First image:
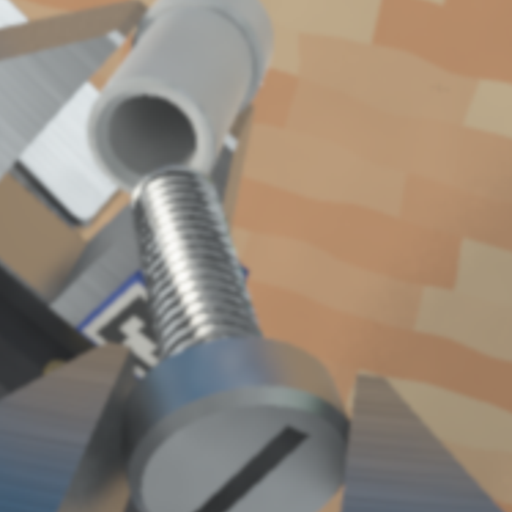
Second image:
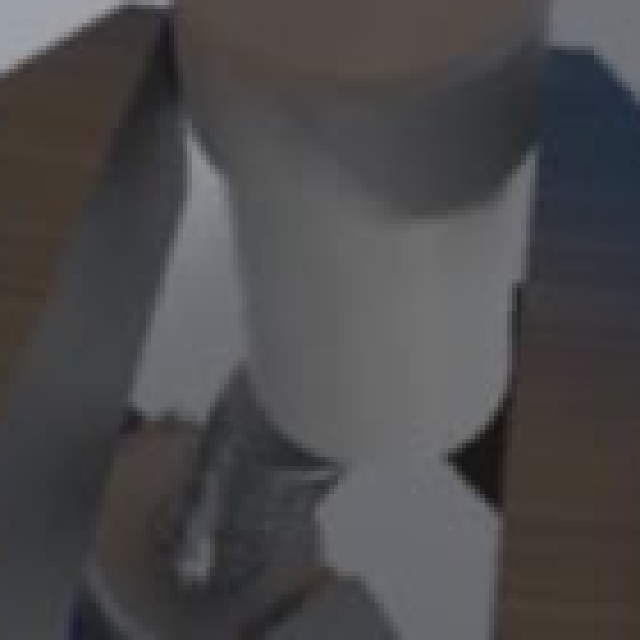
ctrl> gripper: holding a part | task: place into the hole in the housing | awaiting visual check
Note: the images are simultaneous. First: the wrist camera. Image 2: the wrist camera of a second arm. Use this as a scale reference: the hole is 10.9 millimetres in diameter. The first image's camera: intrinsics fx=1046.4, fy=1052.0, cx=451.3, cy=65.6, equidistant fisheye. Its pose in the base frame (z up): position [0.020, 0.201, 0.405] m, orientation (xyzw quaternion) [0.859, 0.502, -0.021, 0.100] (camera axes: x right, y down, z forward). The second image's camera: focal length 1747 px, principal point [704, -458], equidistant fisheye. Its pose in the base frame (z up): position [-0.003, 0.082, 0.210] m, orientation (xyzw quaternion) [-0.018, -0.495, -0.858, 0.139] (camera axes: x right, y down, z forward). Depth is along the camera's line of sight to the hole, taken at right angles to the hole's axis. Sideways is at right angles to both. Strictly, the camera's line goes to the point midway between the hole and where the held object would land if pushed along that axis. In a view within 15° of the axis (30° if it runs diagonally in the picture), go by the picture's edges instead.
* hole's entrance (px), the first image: [149, 142]
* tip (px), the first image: [174, 201]
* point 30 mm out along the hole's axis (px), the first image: [67, 290]
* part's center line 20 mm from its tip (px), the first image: [204, 322]
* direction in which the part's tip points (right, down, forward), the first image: [-0.35, -0.46, 0.82]
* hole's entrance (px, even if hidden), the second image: [379, 364]
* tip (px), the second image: [300, 408]
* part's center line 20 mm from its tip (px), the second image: [238, 495]
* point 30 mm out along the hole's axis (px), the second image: [394, 588]
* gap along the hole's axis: 7.5 mm
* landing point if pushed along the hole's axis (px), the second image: [292, 342]
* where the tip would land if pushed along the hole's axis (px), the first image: [189, 169]
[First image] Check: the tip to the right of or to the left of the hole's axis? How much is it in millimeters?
right, 5.5 mm
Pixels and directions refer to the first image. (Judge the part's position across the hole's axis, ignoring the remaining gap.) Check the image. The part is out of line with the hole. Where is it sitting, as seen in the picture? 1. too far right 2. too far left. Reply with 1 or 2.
1
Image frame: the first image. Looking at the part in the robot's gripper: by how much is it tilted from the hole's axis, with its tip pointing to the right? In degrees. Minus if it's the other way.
-21
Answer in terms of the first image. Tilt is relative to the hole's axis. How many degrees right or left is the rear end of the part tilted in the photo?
21° right.
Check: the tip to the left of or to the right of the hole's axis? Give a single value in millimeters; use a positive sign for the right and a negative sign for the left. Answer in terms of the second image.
-5.2
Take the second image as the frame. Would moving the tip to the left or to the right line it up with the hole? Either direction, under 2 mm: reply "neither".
right
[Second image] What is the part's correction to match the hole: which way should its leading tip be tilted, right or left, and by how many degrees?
Left, 16 degrees
